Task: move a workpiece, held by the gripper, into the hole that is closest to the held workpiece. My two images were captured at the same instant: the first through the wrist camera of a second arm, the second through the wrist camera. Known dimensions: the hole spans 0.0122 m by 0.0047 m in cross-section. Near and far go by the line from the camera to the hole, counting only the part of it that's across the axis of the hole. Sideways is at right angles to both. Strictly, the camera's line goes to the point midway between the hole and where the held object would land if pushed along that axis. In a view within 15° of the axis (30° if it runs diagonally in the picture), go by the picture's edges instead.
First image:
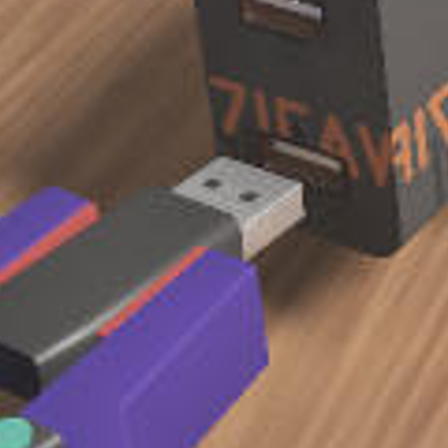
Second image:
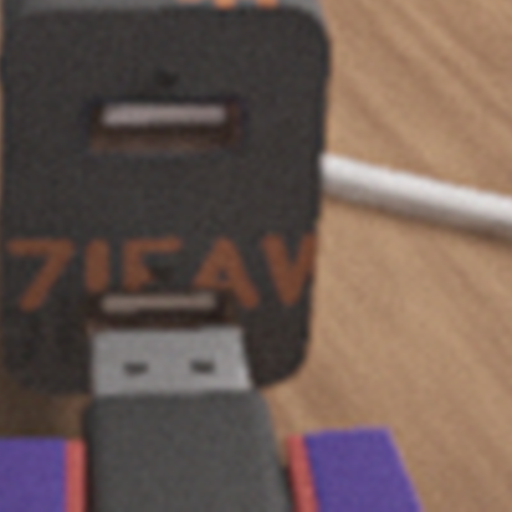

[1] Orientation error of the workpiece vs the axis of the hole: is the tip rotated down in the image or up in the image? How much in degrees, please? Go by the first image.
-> 3° down
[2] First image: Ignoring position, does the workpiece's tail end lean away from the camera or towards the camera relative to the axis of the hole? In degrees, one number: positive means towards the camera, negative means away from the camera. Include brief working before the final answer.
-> If it were straight, the workpiece would be seen about 53° from end-on
It's seen about 49° from end-on
Its tail end leans 53 - 49 = 4° towards the camera, so its tip points away from the camera
Answer: 4
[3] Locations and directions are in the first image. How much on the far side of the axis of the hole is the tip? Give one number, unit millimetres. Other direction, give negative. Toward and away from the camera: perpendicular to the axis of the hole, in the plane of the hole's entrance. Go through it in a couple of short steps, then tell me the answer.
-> The first image: tip at (262, 185), hole at (303, 164)
The second image: tip at (164, 351), hole at (158, 315)
Let g be the gap along the axis, d the offset away from the first image's camera, and s the offset downward in the first image
s ≈ -1.2 mm
In the first image it looks 5.1 mm out along the axis: 0.78 g + 0.62 d = 5.1
In the second image it looks 0.2 mm across the axis (right is positive): -0.76 d + 0.65 s = 0.2
Solving: g = 7.6 mm, d = -1.3 mm
Answer: -1.3
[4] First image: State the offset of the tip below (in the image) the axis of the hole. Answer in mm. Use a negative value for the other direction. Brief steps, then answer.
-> Tip at (262, 185), hole at (303, 164)
Gap along the axis ≈ 7.6 mm
Pushed straight in, it lands at (301, 152)
Its miss has a component of 10.3 px up in the image
Scale that way ≈ 8.46 px/mm
Offset = 10.3 / 8.46 = 1.2 mm
Answer: -1.2
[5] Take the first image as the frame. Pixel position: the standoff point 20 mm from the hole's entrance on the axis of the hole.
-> (196, 255)
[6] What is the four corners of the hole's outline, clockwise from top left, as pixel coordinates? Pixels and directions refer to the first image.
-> (260, 134), (342, 162), (346, 195), (265, 167)
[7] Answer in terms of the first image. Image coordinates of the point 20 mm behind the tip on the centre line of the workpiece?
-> (148, 267)
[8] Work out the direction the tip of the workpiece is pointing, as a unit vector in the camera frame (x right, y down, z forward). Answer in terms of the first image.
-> [0.60, -0.32, 0.73]
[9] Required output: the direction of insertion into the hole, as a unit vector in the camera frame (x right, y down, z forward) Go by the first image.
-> [0.60, -0.40, 0.69]
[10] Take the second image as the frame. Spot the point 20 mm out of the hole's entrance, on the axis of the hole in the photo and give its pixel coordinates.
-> (171, 461)
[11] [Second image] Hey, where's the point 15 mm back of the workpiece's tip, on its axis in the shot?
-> (176, 455)
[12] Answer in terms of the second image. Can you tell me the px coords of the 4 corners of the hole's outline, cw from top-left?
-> (89, 296), (229, 293), (227, 332), (89, 335)
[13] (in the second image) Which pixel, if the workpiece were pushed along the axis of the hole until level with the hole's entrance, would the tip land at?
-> (159, 300)
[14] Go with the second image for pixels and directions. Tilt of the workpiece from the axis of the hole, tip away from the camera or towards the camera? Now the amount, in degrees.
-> 5° away
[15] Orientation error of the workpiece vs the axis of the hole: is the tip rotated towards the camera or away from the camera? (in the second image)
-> away
